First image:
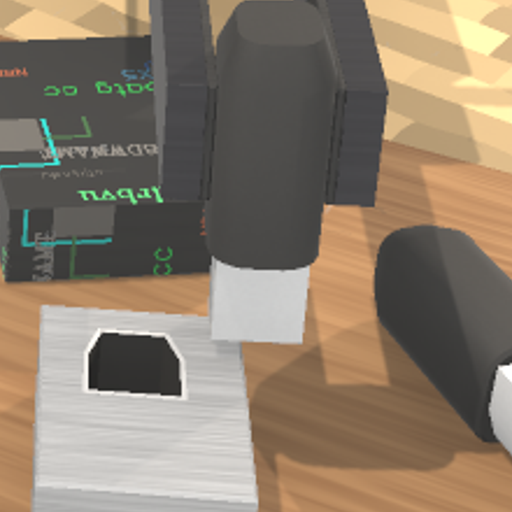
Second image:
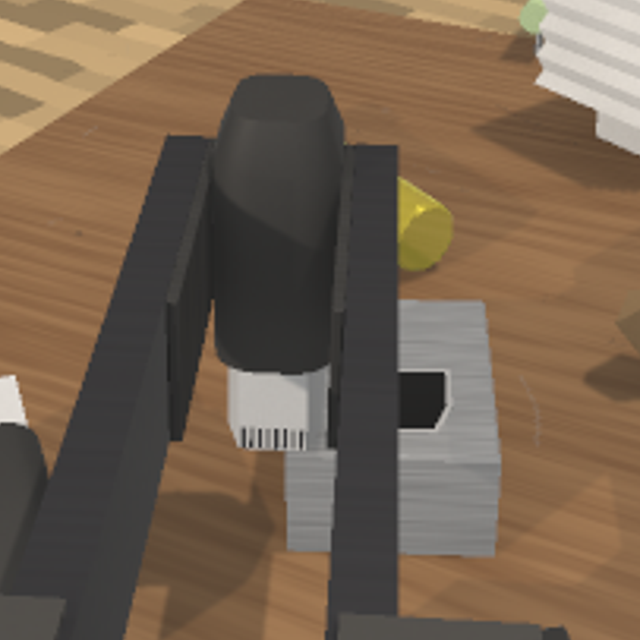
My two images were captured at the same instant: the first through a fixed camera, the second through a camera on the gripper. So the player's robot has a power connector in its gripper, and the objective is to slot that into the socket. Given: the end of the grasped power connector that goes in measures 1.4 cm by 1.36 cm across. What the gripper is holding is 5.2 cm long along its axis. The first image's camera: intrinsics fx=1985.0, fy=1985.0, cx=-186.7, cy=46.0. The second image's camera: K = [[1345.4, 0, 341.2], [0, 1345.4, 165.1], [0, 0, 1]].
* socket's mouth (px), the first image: x=134, y=363
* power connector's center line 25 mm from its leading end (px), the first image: x=265, y=179
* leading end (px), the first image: x=252, y=315
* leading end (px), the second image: x=276, y=419
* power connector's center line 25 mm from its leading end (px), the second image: x=278, y=274
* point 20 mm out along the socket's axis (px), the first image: x=144, y=256

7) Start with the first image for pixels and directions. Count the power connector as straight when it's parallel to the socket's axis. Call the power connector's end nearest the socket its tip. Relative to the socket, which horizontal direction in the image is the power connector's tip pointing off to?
Right

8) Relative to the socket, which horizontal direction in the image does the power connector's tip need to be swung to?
Left

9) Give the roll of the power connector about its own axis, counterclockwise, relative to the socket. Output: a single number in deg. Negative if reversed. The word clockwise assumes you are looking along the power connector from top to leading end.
0

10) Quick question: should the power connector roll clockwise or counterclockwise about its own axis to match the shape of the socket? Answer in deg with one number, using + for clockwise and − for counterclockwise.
0
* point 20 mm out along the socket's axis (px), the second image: x=404, y=288
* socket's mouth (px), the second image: x=401, y=399
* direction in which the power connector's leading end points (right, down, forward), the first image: [0.03, 0.88, 0.48]
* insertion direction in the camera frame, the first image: [0.00, 0.87, 0.50]

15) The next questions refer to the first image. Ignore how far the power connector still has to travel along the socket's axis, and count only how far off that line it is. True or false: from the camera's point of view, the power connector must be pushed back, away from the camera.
False

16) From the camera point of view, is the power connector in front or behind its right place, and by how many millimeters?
Behind, 11.9 mm
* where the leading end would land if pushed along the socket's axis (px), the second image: x=276, y=437
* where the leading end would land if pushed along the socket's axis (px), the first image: x=250, y=332
